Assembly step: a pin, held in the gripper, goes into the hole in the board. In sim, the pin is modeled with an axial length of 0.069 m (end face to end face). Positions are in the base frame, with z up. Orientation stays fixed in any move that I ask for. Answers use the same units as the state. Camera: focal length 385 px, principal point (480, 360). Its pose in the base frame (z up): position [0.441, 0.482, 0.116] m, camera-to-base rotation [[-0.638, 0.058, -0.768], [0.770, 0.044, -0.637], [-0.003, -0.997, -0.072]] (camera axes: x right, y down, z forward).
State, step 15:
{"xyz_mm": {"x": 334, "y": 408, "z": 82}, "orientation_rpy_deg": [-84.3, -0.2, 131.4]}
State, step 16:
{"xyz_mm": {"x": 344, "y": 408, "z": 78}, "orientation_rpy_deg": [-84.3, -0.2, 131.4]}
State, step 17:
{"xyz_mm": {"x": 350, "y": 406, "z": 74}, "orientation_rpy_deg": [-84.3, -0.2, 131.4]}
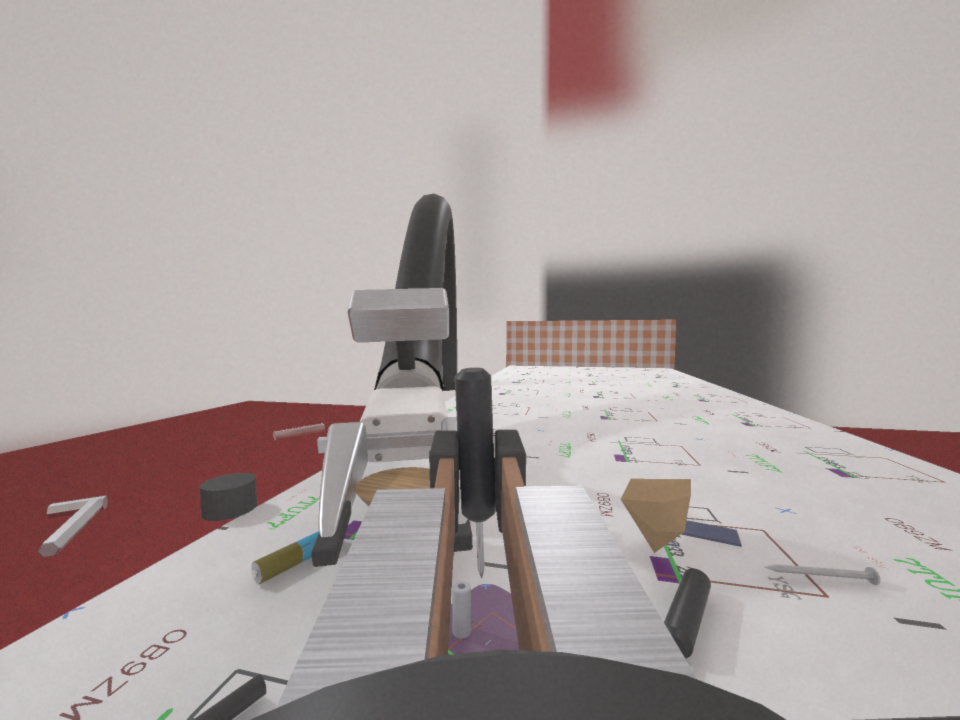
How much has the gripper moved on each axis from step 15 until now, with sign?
{"x": 16, "y": -2, "z": -8}
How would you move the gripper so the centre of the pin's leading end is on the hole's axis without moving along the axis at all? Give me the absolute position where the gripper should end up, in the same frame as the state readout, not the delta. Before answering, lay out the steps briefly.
Now at {"x": 350, "y": 406, "z": 74}
Move by {"x": -1, "y": -10, "z": 0}
x: 350 - 1 = 349
y: 406 - 10 = 396
z: 74 + 0 = 74
Answer: {"x": 349, "y": 396, "z": 74}
